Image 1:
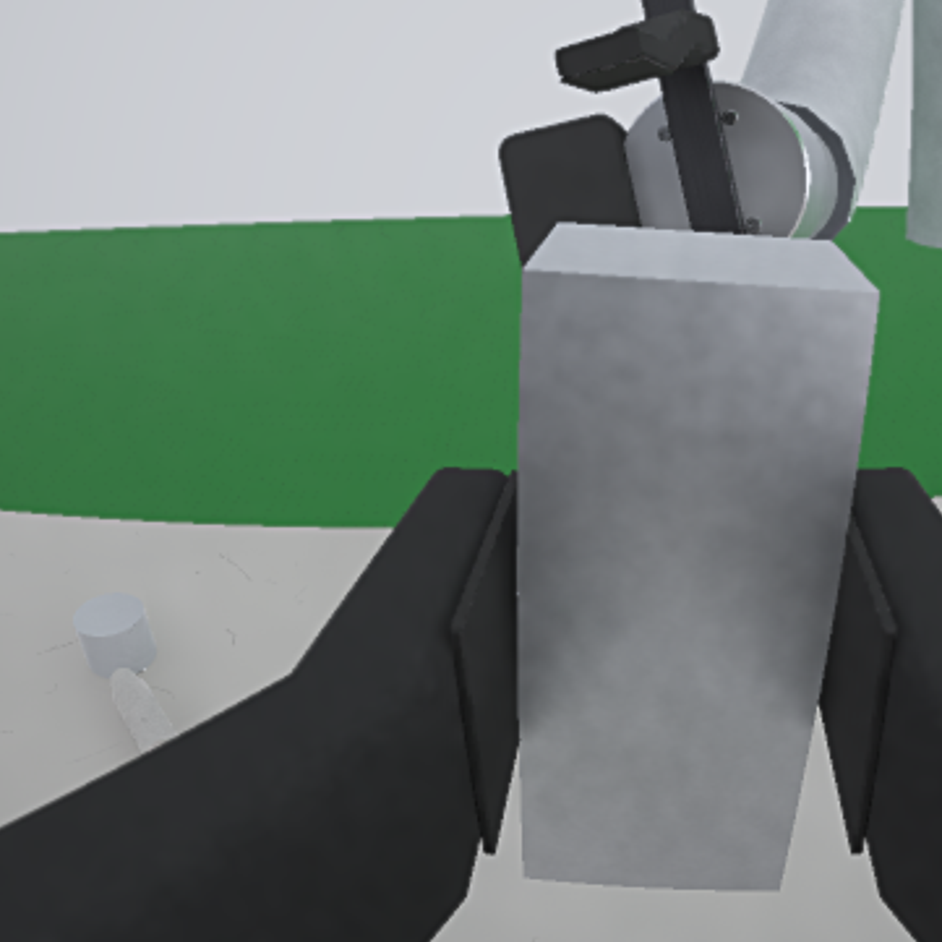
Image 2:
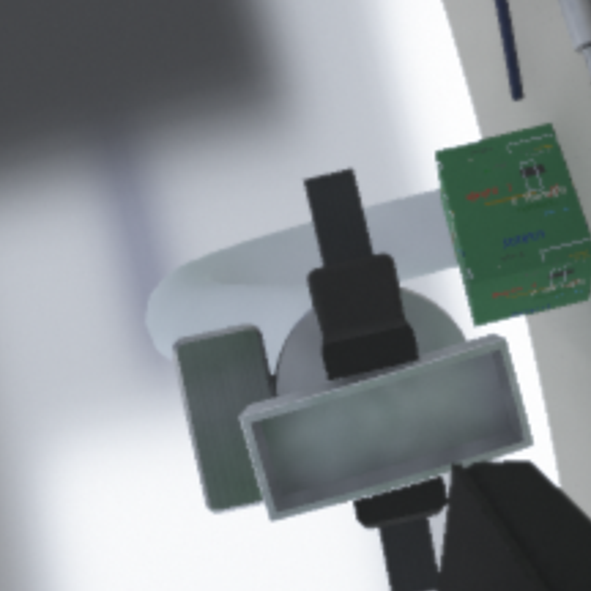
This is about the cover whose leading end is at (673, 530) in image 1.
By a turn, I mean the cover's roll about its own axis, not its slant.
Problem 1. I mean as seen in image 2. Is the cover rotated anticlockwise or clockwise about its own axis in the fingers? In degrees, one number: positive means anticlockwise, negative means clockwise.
4
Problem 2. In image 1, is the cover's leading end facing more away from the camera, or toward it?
Away
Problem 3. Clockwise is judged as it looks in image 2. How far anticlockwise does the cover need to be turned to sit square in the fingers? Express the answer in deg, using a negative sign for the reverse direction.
-4
